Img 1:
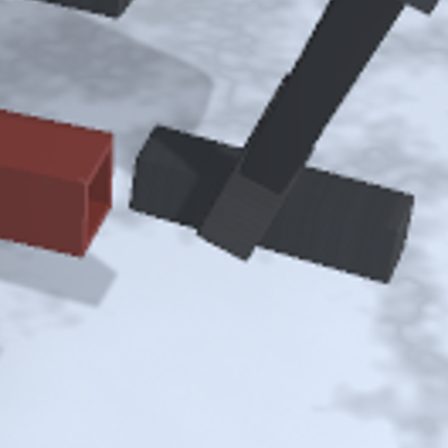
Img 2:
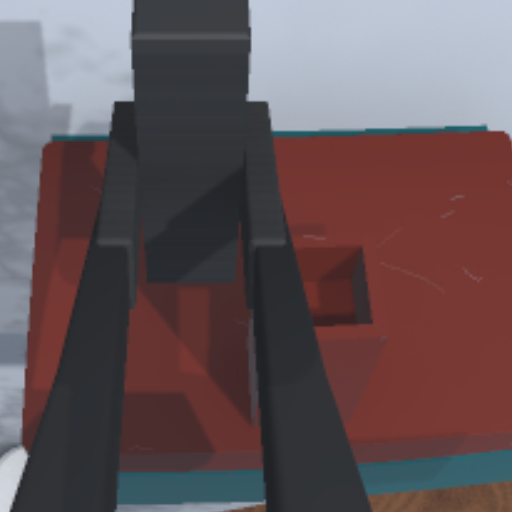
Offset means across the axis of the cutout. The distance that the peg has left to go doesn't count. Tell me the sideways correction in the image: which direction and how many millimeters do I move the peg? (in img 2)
Right, 24.1 mm

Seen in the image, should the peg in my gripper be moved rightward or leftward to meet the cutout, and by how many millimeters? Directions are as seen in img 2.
Rightward, 24.1 mm

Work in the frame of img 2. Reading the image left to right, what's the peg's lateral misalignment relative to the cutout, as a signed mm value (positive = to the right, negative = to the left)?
-24.1 mm

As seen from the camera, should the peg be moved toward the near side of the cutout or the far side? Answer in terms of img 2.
near

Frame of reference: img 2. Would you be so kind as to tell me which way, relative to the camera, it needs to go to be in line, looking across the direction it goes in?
Toward the camera

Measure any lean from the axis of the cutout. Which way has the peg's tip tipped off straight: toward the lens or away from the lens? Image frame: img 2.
Toward the lens, by 4°.
